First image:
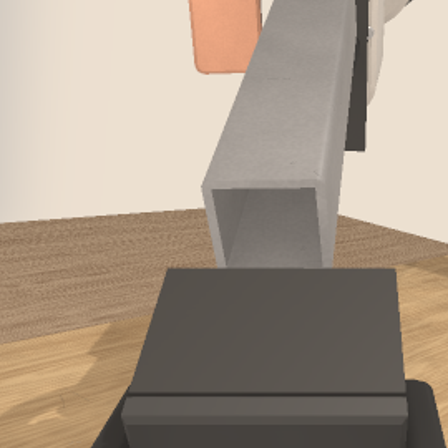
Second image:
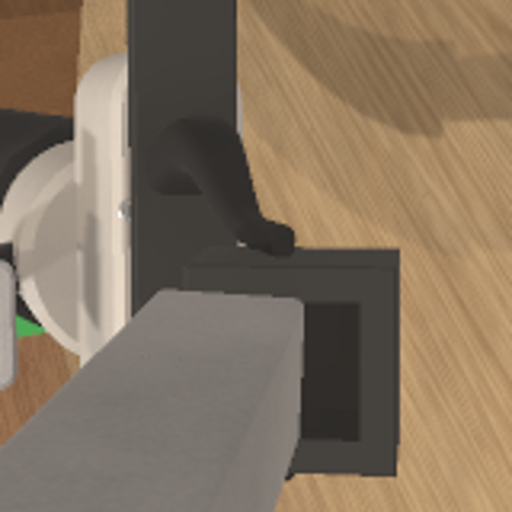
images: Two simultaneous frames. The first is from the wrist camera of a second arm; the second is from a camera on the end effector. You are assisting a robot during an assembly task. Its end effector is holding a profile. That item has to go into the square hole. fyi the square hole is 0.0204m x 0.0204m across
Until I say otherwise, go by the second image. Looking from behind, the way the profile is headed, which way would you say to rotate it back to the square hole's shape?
Counterclockwise.
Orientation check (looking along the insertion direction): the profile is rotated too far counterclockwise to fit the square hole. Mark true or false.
False
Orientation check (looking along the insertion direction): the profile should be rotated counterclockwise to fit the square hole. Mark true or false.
True
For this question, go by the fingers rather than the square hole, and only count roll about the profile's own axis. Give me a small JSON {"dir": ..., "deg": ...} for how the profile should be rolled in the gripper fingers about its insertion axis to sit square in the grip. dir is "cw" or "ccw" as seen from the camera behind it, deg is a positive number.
{"dir": "ccw", "deg": 3}
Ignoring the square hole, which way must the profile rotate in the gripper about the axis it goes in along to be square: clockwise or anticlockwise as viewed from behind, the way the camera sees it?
anticlockwise
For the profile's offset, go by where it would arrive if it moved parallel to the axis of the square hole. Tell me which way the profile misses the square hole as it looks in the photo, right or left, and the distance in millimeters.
Left, 6 millimeters
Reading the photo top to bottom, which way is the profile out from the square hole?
Toward the top
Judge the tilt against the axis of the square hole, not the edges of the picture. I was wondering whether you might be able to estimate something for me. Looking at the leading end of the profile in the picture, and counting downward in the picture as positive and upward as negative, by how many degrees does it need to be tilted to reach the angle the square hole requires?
+3°
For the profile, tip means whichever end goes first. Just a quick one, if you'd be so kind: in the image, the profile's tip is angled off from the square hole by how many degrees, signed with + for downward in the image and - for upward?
-3°
